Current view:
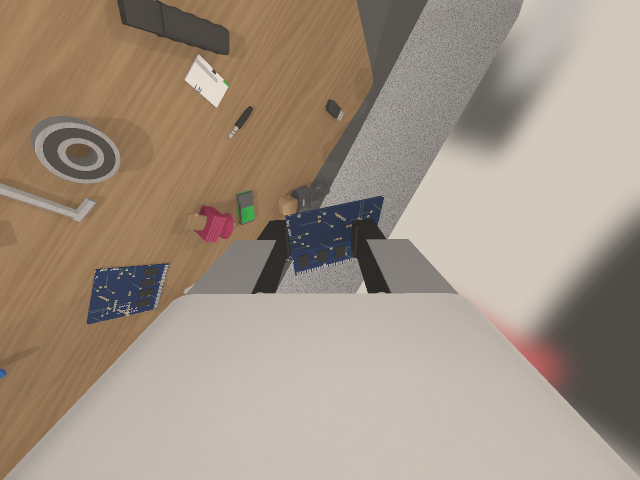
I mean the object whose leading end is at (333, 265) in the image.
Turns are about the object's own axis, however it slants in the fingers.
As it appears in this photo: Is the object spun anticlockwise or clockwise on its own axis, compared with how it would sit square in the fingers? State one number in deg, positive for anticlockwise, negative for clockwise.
17.3
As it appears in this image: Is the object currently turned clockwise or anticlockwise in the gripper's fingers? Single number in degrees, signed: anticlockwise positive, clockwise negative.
17.3
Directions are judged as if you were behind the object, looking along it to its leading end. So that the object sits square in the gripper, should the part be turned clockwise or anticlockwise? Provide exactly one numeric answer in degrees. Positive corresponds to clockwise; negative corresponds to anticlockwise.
17.3
